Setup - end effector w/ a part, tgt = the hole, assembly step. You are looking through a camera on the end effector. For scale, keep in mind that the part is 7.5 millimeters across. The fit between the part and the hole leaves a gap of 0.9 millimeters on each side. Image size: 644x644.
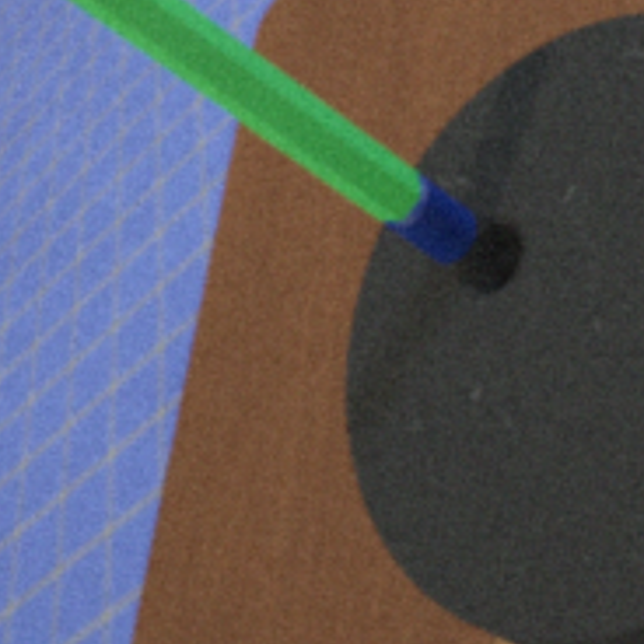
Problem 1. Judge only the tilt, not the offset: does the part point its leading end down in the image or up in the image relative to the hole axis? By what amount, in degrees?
down, 2°
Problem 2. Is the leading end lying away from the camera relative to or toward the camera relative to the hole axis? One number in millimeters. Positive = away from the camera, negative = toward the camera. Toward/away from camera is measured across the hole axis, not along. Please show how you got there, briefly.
Leading end at (458, 239), hole at (490, 255)
Gap along the axis ≈ 1.2 mm
Pushed straight in, it lands at (464, 243)
Its miss has a component of 28.1 px away from the camera
Scale that way ≈ 5.44 px/mm
Offset = 28.1 / 5.44 = 5.2 mm
So: 5.2
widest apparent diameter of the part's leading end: 44 px
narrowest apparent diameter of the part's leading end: 29 px
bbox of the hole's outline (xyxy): [461, 219, 519, 292]
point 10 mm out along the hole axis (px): (433, 218)
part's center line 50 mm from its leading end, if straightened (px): (152, 39)
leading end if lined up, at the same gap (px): (483, 250)
